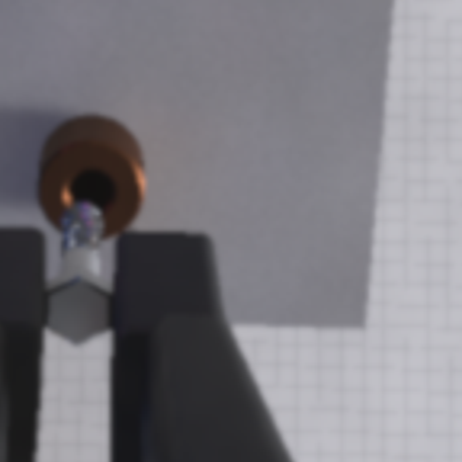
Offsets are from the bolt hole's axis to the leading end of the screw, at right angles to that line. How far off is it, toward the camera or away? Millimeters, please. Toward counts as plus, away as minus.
+4 mm

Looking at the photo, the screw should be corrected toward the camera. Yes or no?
No

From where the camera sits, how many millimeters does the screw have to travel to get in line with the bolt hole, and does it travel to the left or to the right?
1 mm, to the right
